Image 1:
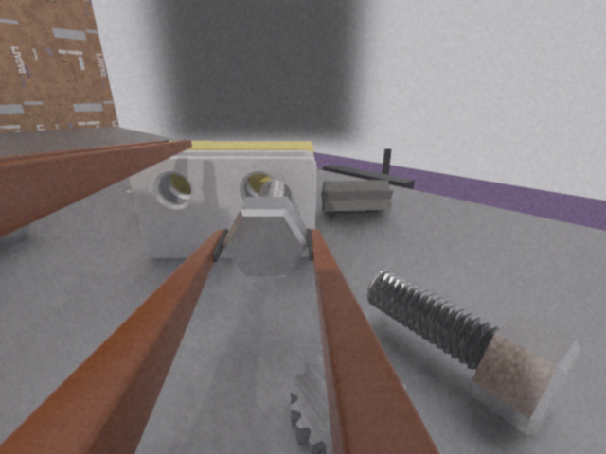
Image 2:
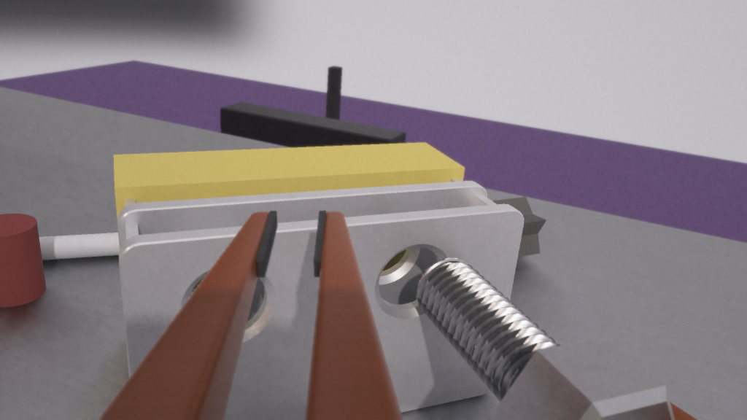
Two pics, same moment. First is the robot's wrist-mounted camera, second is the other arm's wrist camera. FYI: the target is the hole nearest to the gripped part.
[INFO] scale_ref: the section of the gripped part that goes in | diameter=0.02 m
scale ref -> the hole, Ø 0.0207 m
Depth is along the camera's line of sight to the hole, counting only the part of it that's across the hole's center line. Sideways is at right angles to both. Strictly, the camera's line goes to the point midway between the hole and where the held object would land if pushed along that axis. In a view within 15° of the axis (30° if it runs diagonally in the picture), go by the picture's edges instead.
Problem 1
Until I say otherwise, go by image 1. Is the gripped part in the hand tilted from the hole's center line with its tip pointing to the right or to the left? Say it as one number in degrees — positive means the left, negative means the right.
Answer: 0
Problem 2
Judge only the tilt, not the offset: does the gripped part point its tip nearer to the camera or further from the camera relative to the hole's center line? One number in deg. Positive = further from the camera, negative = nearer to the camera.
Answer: 0
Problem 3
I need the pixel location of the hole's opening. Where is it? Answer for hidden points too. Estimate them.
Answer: [259, 190]
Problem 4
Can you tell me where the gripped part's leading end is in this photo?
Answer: [275, 194]
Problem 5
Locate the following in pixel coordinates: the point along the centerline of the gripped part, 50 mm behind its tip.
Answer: [269, 224]
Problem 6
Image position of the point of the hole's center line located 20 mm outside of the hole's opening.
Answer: [255, 200]
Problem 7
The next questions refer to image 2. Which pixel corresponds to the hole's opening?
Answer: [414, 282]
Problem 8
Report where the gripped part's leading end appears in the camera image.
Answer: [444, 285]
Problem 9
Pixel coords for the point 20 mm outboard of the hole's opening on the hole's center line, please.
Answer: [446, 318]
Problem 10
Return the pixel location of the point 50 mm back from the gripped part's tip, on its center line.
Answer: [545, 388]
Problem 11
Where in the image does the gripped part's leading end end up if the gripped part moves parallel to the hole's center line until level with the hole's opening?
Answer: [443, 285]
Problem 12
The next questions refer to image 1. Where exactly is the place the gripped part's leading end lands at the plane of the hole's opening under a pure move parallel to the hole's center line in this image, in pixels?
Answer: [275, 194]
